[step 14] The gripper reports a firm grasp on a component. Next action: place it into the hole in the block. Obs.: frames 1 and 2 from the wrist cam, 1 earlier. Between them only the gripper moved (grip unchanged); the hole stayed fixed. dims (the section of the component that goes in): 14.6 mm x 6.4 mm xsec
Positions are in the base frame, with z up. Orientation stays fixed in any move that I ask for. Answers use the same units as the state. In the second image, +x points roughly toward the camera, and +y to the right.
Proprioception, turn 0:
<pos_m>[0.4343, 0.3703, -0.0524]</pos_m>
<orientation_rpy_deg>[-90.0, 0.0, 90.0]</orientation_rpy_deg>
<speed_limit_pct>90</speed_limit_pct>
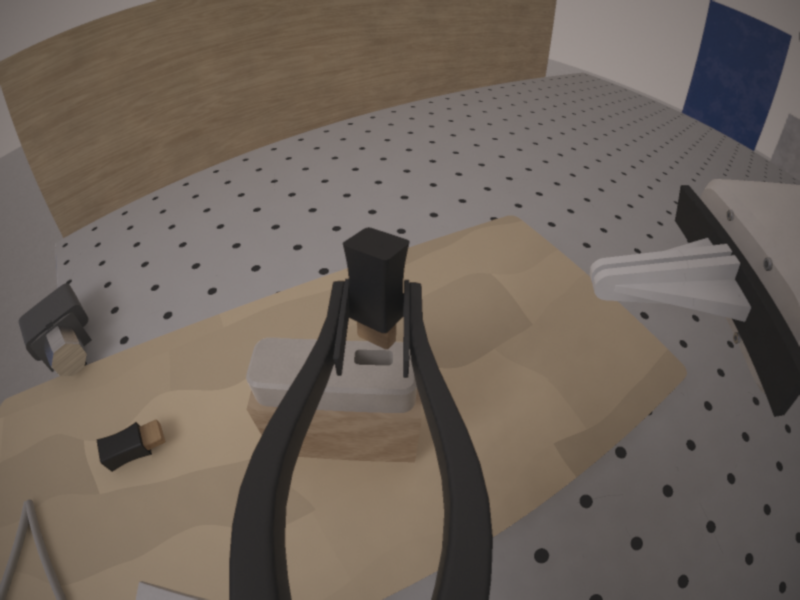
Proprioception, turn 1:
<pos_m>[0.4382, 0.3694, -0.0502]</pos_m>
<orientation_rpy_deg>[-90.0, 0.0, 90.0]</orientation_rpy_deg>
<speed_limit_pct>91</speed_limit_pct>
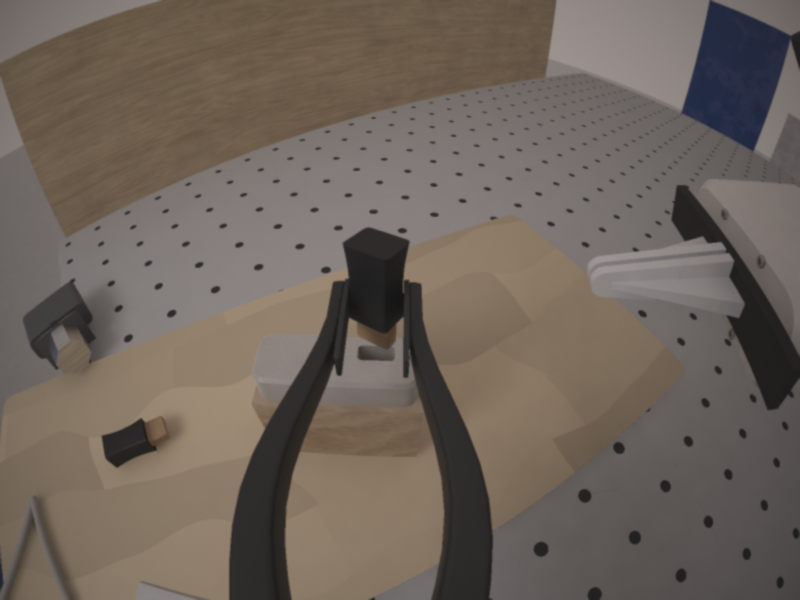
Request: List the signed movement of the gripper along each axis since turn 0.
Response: [0.0039, -0.0009, 0.0022]

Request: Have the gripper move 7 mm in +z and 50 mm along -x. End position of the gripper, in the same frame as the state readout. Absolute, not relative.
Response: [0.3882, 0.3694, -0.0432]
